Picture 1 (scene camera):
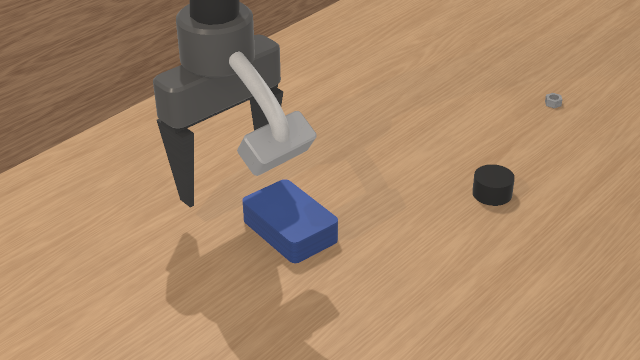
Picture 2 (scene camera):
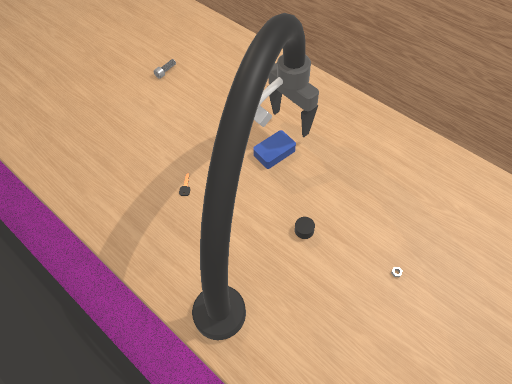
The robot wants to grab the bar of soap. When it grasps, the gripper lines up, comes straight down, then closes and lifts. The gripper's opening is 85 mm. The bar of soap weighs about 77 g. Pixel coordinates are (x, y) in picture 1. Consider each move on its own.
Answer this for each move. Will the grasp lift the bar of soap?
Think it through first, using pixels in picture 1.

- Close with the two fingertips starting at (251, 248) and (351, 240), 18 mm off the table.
Way in: clear.
The fingers overlap it by 6 mm from their tips.
They meet a corner or a slope.
That's too steep for friction to hold.
Answer: No.

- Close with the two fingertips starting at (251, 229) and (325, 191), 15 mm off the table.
Way in: clear.
The fingers overlap it by 8 mm from their tips.
Width at the pads: 51 mm
Once gripped, the pads press on it head-on.
Weight: about 77 g
Center of mass: (289, 219), 8 mm horizontally from the middle of where it's gripped
The pads can hold that.
Answer: Yes.

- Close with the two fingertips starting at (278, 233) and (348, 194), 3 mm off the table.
Way in: a finger hits the bar of soap at (279, 220).
Answer: No.

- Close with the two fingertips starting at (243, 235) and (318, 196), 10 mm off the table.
Way in: clear.
The fingers overlap it by 14 mm from their tips.
Width at the pads: 51 mm
Once gripped, the pads press on it head-on.
Weight: about 77 g
Center of mass: (289, 219), 12 mm horizontally from the middle of where it's gripped
The pads can hold that.
Answer: Yes.

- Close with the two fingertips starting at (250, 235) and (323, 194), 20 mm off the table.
Way in: clear.
The fingers overlap it by 4 mm from their tips.
Width at the pads: 52 mm
Once gripped, the pads press on it head-on.
Weight: about 77 g
Center of mass: (289, 219), 0 mm horizontally from the middle of where it's gripped
The pads can hold that.
Answer: Yes.

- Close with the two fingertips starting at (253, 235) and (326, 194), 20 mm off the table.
Way in: clear.
The fingers overlap it by 4 mm from their tips.
Width at the pads: 52 mm
Once gripped, the pads press on it head-on.
Weight: about 77 g
Center of mass: (289, 219), 3 mm horizontally from the middle of where it's gripped
The pads can hold that.
Answer: Yes.
